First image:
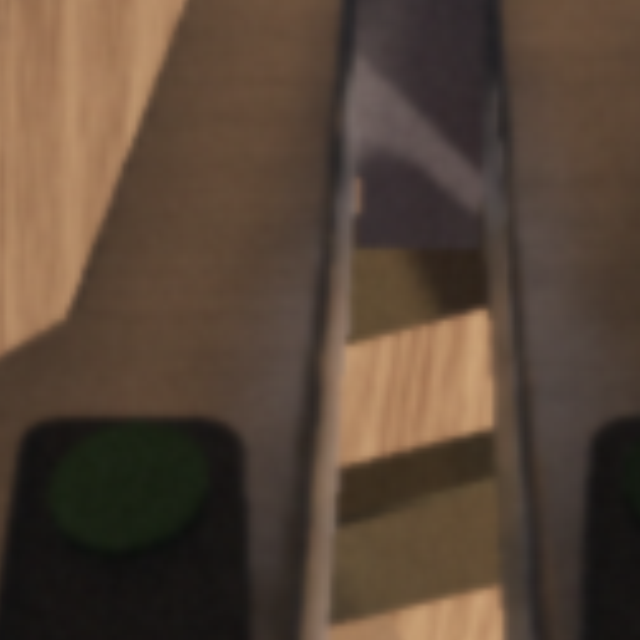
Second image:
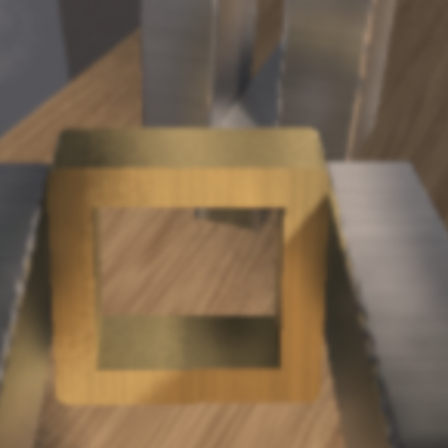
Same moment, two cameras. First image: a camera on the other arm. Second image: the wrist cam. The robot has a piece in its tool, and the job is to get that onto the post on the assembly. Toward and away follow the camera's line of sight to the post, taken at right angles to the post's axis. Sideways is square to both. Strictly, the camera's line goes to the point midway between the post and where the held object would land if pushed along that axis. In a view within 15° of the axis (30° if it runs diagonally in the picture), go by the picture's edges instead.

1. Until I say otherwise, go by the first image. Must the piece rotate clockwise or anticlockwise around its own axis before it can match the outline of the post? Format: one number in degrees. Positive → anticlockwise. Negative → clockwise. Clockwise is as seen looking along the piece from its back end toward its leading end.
0

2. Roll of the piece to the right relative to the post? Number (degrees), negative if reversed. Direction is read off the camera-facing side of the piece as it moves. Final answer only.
0

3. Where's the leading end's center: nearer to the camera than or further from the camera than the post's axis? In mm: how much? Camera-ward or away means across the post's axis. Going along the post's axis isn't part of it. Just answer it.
Nearer, 0.5 mm

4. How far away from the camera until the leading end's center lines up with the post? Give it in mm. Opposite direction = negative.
+0.5

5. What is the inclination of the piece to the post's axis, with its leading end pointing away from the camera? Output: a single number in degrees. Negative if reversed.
+1

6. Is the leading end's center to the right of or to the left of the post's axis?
Left

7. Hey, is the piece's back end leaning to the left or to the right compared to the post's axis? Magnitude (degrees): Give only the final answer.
Right, 20°

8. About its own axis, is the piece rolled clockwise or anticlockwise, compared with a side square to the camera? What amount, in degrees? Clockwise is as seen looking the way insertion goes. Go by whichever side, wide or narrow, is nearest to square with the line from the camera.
Anticlockwise, 21°
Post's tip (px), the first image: [420, 213]
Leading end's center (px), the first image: [408, 334]
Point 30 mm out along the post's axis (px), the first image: [417, 594]
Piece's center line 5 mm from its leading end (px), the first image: [438, 396]
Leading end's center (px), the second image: [188, 240]
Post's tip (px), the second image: [225, 198]
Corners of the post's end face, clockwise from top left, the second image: [198, 169], [252, 178], [251, 228], [198, 218]
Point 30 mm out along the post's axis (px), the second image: [87, 419]
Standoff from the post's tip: 8.3 mm
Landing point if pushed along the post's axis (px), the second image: [219, 192]
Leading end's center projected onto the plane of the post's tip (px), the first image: [409, 219]
